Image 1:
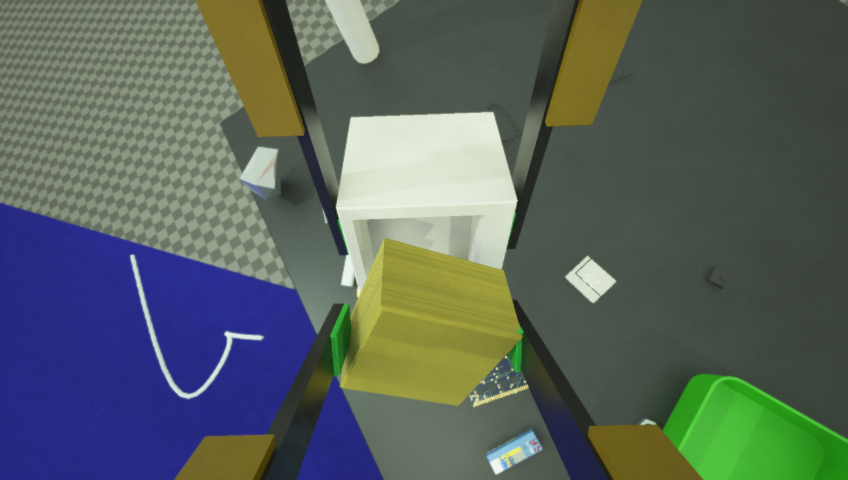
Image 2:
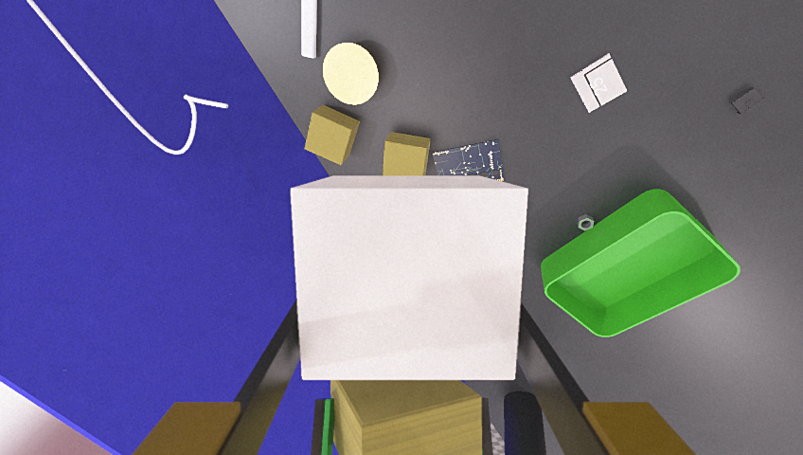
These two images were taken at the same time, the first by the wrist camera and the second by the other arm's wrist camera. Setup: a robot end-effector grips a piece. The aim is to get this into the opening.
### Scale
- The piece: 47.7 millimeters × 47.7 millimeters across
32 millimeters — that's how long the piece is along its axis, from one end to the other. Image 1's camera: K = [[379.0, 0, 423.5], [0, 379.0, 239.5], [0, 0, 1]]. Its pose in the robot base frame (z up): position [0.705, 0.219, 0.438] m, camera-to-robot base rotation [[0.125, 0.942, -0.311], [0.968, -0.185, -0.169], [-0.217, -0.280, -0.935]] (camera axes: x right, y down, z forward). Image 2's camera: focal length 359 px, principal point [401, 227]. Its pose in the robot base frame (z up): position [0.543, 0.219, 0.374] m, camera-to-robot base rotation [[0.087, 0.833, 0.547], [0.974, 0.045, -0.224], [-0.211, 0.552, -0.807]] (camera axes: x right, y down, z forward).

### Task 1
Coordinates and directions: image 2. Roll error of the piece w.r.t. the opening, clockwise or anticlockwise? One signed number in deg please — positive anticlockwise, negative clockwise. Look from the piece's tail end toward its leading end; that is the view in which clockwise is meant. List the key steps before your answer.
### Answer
Across its leading end, its midline runs from [345, 392] to [447, 370]
Matched to the opening, that would run from [344, 381] to [454, 380]
So it's rolled about 24° clockwise
Answer: -24
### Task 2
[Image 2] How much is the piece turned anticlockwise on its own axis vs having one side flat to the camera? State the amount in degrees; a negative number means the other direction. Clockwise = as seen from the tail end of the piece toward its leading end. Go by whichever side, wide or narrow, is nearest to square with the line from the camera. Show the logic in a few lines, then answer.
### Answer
Across its leading end, its midline runs from [345, 392] to [447, 370]
Square to the camera, that would run from [344, 381] to [454, 379]
So it's rolled about 23° clockwise
Answer: -23
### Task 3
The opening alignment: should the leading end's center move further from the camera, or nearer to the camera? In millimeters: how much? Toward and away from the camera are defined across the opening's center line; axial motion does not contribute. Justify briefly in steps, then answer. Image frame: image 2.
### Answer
Image 2: leading end at [399, 380], opening at [399, 332]
Image 1: leading end at [422, 294], opening at [421, 258]
Let g be the gap along the axis, d the offset away from image 2's camera, and s the offset to the right in image 2
s ≈ 0.0 mm
In image 2 it looks 19.3 mm out along the axis: 0.89 g - 0.46 d = 19.3
In image 1 it looks 14.5 mm out along the axis: 0.79 g + 0.61 d = 14.5
Solving: g = 20.3 mm, d = -2.6 mm
Answer: 2.6 mm further
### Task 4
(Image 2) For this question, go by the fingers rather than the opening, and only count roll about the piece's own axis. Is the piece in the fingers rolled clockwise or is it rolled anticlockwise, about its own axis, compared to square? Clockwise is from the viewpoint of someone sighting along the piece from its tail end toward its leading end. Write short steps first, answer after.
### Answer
Across its leading end, its midline runs from [345, 392] to [447, 370]
Square in the fingers, that would run from [344, 382] to [454, 379]
So it's rolled about 22° clockwise
Answer: Clockwise
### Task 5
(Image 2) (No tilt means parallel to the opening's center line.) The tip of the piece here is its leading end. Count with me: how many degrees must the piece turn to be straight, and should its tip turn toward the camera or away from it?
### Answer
9 degrees, toward the camera.
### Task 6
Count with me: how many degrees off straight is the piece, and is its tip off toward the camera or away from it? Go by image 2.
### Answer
9 degrees, away from the camera.
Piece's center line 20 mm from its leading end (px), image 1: [424, 335]
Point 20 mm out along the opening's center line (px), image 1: [422, 296]
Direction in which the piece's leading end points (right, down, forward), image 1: [-0.04, -0.65, 0.76]
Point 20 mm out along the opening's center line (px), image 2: [399, 375]
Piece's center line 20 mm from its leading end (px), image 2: [400, 427]
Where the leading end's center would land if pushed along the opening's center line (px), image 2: [399, 335]
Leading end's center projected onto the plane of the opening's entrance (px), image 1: [421, 254]
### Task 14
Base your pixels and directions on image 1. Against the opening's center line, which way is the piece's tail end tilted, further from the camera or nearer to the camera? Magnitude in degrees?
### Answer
9 deg nearer
